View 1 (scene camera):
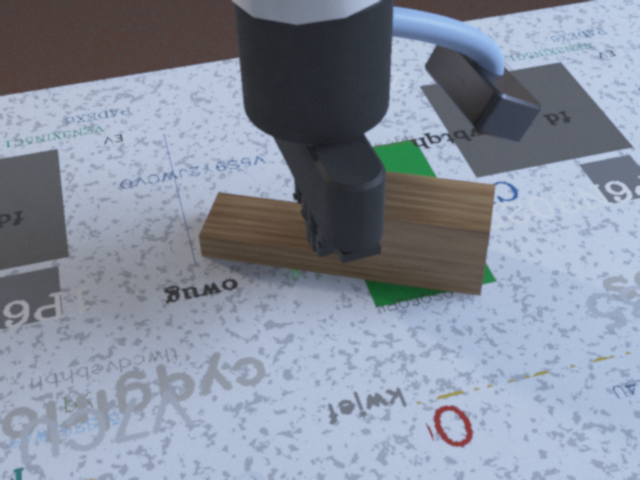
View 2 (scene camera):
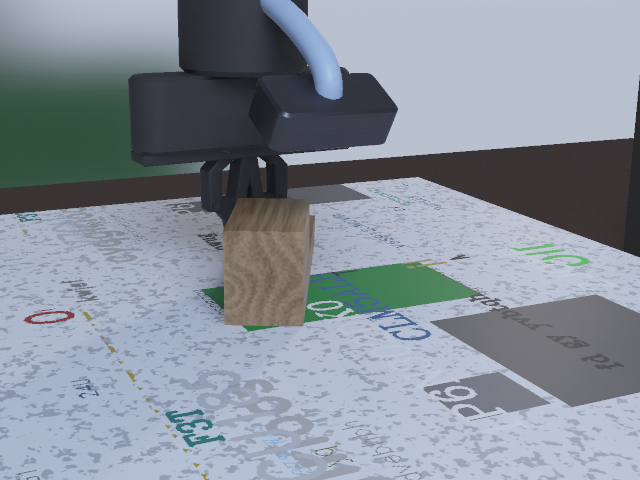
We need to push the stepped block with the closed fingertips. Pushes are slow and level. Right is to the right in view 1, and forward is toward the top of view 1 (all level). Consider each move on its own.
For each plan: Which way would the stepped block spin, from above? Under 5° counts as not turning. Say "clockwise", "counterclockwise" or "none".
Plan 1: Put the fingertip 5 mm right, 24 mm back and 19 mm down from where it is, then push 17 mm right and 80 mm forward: clockwise
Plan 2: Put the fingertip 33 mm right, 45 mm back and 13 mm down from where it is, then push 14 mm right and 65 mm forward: counterclockwise
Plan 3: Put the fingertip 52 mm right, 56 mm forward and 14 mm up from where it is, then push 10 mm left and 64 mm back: clockwise
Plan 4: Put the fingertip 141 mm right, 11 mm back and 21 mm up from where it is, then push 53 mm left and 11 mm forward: none
